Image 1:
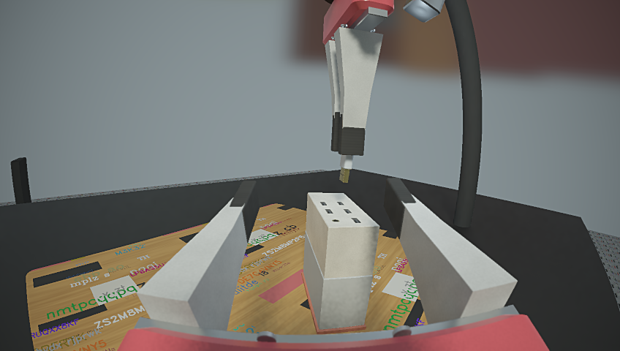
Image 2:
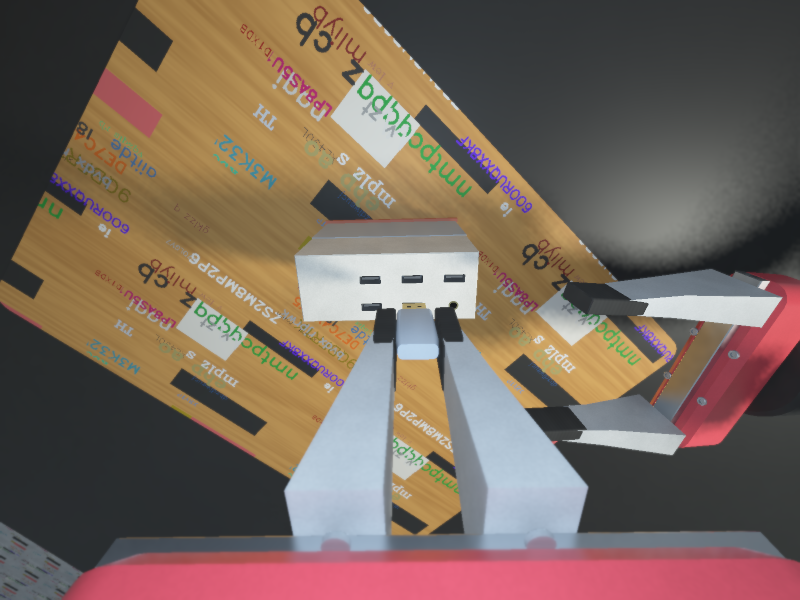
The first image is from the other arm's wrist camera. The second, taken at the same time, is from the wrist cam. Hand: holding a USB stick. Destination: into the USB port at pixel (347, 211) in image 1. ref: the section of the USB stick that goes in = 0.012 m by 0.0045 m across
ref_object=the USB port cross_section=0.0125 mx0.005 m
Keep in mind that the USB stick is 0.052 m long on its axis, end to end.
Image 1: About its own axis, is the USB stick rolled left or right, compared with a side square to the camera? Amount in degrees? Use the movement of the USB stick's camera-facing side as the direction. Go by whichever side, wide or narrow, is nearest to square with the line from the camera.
Hard to tell from this view: somewhere between 2 deg left and 33 deg right. I'd look again from closer, or from another side.
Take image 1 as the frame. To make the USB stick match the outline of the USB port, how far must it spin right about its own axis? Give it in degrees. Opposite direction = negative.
0
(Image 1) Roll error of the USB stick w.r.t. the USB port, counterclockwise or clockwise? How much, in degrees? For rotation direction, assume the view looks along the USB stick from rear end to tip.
0 deg
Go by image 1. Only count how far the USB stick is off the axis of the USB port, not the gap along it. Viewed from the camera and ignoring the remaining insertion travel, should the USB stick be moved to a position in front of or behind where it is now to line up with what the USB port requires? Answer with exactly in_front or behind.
behind
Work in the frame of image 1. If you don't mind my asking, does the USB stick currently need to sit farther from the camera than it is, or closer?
farther
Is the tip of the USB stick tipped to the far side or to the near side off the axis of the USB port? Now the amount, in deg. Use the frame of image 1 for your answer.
near side, 1 deg
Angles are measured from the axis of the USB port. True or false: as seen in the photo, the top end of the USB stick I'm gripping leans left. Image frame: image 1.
False
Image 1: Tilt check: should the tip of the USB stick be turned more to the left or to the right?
right
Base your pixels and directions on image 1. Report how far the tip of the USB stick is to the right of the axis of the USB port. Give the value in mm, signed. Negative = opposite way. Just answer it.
-5.7
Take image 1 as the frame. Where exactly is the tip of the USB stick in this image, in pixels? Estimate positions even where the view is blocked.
(343, 181)
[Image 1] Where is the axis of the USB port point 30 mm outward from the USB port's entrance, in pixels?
(350, 178)
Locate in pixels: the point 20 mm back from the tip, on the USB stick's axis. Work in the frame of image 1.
(346, 158)
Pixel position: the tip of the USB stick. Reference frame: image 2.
(413, 307)
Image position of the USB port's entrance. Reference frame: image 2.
(412, 279)
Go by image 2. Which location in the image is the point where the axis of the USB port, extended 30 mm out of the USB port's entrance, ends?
(413, 298)
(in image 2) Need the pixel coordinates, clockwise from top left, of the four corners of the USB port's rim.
(401, 275), (422, 275), (422, 283), (401, 283)
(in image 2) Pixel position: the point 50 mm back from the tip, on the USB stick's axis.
(417, 349)
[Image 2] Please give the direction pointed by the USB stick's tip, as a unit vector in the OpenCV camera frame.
[0.01, -0.31, 0.95]
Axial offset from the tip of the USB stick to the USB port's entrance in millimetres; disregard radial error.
27.3 mm
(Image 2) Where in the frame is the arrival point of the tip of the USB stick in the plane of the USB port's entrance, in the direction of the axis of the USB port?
(412, 288)
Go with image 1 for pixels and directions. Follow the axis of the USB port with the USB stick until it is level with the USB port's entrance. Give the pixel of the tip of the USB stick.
(341, 211)
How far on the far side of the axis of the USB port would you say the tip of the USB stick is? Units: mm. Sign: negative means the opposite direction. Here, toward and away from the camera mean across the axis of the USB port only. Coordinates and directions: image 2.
6.0
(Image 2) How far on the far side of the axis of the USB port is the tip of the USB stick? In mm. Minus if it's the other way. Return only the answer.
6.0
